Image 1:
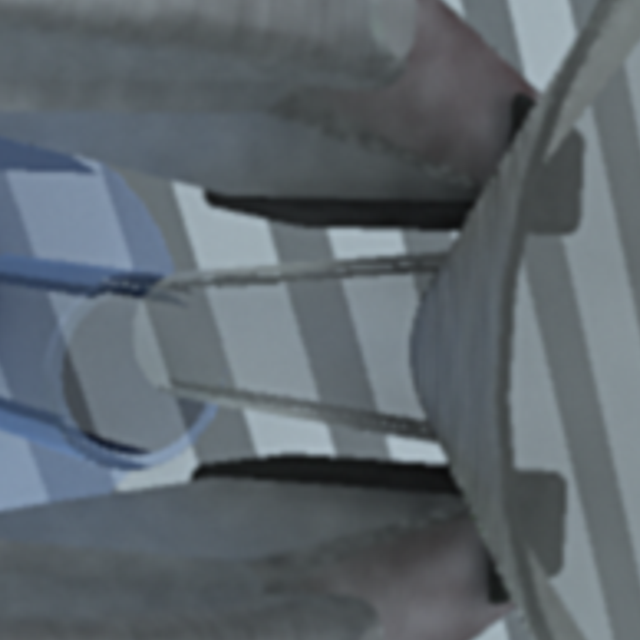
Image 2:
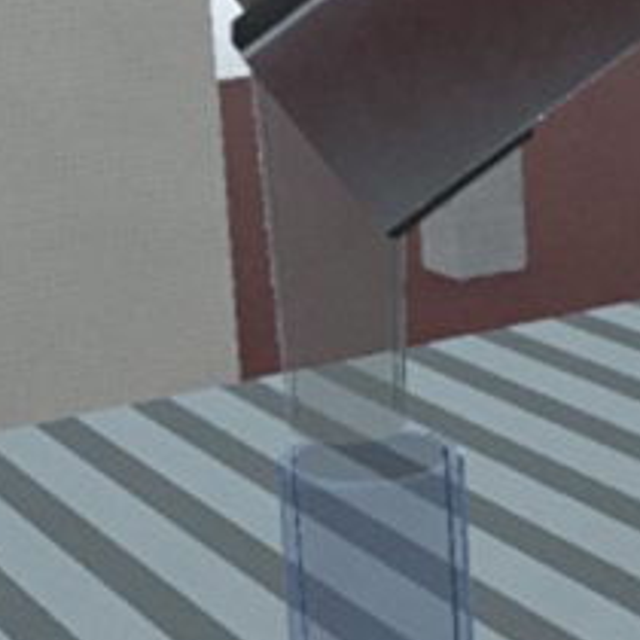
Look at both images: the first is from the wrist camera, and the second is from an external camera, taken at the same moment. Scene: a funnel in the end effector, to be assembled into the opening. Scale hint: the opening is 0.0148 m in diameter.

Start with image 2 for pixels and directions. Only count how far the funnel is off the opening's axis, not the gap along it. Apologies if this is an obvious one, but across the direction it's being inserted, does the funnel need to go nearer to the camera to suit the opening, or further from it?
further
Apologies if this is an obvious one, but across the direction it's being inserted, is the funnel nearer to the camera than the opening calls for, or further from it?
nearer
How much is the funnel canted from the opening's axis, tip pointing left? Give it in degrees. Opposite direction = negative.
0.1
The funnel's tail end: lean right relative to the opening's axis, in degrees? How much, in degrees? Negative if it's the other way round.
0.1
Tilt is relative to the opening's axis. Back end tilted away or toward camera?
toward
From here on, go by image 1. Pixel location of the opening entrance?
(140, 372)
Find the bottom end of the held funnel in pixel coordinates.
(190, 335)
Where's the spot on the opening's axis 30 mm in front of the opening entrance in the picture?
(331, 417)
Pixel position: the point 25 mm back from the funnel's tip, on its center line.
(357, 343)
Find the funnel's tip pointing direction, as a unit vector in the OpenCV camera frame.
[-0.64, -0.05, 0.76]
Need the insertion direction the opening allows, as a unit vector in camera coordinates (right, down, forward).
[-0.64, -0.12, 0.76]
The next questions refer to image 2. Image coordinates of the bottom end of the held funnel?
(347, 421)
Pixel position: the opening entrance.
(369, 456)
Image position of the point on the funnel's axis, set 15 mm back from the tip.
(337, 266)
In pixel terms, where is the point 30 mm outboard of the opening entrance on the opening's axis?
(349, 142)
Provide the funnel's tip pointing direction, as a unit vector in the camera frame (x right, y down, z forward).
[0.07, 0.97, 0.25]
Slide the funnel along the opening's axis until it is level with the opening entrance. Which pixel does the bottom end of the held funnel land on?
(351, 470)
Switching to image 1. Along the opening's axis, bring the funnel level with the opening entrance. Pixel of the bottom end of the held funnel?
(164, 330)
